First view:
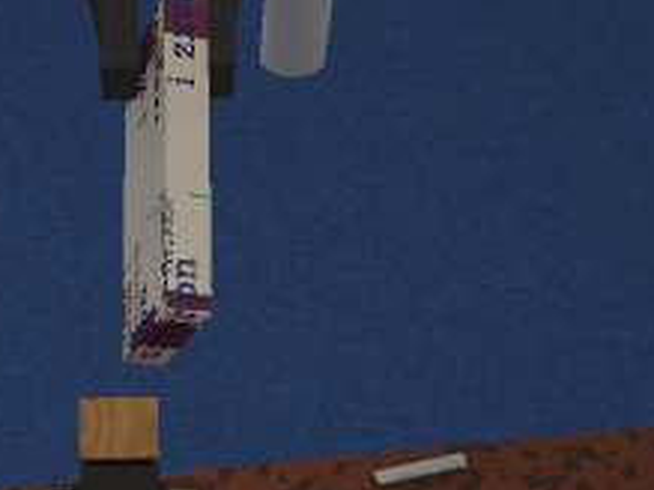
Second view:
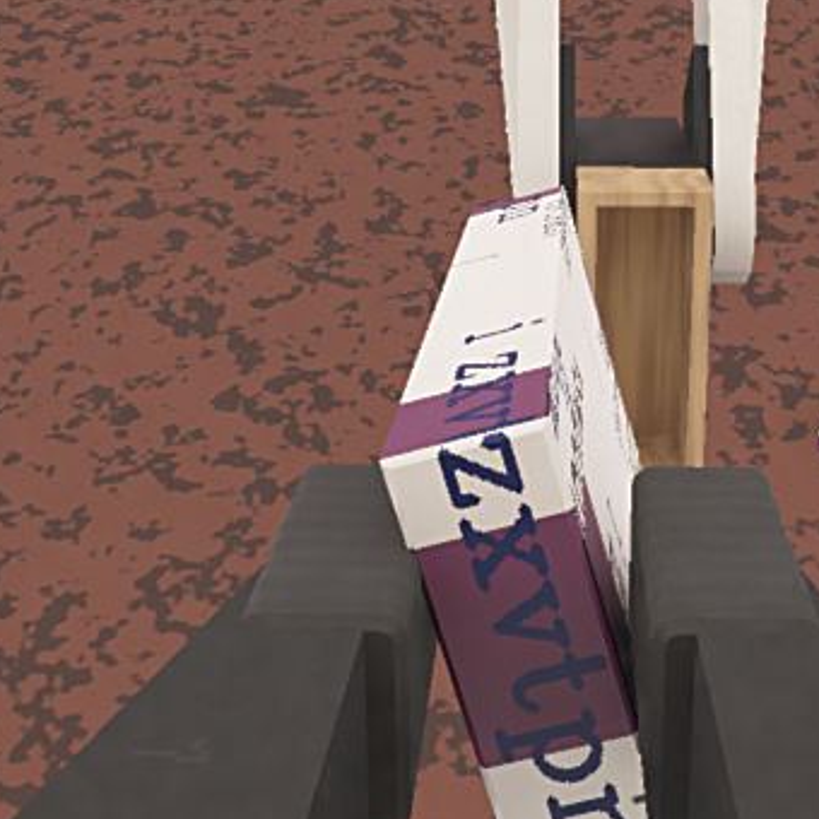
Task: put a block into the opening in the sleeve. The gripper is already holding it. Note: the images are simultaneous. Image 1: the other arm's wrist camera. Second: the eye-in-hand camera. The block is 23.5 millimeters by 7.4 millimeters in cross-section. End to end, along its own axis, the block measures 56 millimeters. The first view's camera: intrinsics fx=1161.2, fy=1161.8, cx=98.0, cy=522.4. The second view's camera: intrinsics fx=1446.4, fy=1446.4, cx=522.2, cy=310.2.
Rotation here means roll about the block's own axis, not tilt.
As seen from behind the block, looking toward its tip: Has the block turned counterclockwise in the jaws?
yes
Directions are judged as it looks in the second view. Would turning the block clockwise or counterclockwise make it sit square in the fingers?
clockwise
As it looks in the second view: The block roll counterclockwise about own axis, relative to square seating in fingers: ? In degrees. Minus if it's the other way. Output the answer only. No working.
16
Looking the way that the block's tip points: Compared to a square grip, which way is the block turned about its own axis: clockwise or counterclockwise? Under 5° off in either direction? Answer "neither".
counterclockwise
